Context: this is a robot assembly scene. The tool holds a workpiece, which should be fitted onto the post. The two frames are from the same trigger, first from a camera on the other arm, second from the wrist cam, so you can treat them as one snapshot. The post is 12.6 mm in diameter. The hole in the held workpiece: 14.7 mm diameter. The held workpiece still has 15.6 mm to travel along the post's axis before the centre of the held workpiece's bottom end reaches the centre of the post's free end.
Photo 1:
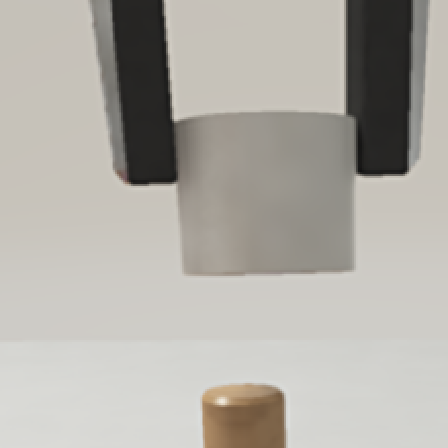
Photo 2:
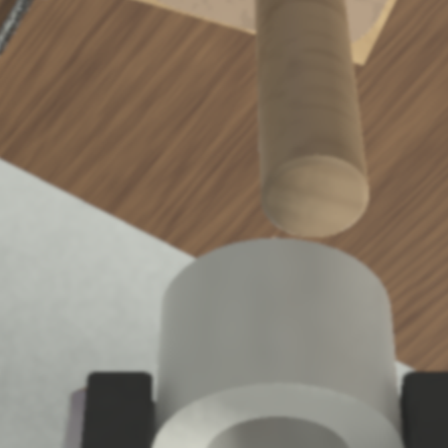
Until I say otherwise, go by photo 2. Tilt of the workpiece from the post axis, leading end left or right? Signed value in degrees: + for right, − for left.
1

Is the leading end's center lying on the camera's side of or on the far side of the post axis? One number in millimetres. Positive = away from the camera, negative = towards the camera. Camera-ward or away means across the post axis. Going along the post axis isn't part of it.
2.6

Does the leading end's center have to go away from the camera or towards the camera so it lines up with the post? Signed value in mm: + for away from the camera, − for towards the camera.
-2.6

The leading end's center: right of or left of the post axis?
left

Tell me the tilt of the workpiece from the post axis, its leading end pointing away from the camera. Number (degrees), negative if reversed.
-4

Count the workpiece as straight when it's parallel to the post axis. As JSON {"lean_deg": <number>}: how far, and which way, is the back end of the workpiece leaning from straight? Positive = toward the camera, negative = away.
{"lean_deg": -4}
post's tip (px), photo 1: (242, 390)
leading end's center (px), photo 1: (269, 273)
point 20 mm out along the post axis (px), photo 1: (235, 243)
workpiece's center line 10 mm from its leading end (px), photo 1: (266, 196)
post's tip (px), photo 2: (315, 201)
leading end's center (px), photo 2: (274, 315)
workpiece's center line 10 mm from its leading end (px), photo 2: (276, 388)
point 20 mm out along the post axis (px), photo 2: (324, 324)
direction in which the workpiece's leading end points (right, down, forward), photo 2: [0.02, -0.70, 0.71]
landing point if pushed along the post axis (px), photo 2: (271, 220)
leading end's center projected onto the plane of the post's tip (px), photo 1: (273, 385)
